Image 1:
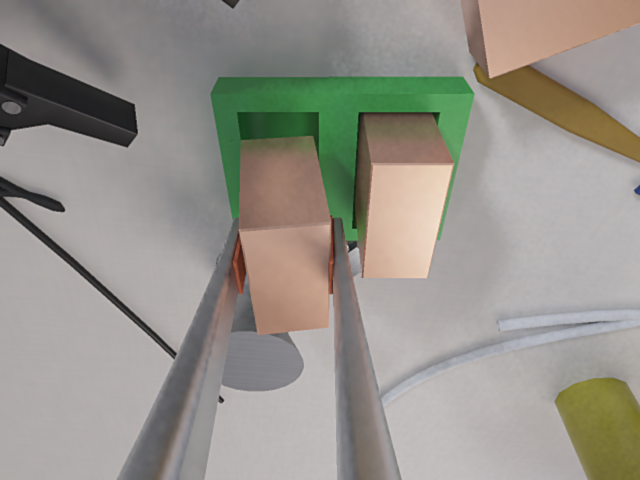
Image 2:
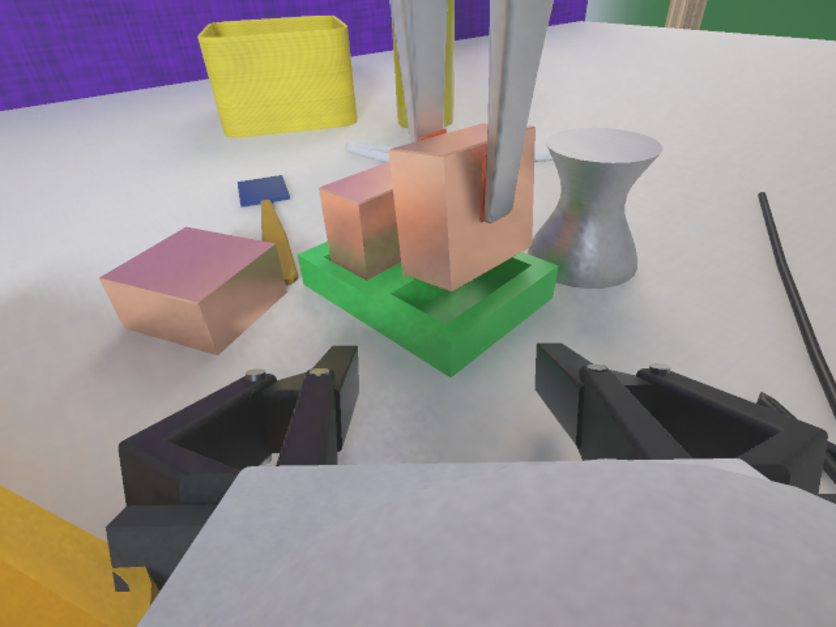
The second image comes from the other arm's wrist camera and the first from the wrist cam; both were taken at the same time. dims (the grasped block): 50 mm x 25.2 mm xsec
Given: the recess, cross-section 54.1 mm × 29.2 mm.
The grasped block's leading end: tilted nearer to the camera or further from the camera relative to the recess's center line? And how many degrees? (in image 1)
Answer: nearer, 2 deg
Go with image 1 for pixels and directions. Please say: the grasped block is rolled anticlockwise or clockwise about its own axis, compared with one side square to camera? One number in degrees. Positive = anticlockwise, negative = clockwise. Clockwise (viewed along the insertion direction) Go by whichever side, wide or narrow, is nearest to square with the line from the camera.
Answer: -1
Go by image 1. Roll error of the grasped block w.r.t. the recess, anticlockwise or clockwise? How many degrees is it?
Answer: 0 deg
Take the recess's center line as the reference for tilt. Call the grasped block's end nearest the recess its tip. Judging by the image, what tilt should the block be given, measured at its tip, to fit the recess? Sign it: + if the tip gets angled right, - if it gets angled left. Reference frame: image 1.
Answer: 8°
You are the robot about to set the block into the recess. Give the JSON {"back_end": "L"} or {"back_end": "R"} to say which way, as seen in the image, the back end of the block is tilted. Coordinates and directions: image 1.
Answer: {"back_end": "R"}
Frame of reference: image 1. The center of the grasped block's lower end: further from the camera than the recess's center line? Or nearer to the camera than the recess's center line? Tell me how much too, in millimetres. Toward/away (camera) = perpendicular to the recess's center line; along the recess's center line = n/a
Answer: further, 3.4 mm
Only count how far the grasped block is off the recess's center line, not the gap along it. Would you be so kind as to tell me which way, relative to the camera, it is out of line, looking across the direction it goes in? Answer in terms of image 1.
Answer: Away from the camera
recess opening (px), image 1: x=282, y=176
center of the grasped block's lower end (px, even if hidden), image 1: x=281, y=194
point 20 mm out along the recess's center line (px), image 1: x=278, y=206
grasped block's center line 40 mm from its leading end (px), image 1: x=288, y=269
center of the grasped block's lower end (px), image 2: x=469, y=260
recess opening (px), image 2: x=463, y=278
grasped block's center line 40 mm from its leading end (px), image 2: x=465, y=158
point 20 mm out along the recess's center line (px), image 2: x=464, y=234
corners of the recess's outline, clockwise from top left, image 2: x=389, y=293, x=477, y=243, x=532, y=265, x=445, y=324
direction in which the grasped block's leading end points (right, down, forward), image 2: [0.09, 0.87, 0.49]
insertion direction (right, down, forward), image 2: [0.04, 0.80, 0.60]
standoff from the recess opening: 7.0 mm
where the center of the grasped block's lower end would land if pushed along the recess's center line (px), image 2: x=469, y=275
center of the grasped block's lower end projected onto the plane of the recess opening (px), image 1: x=282, y=184
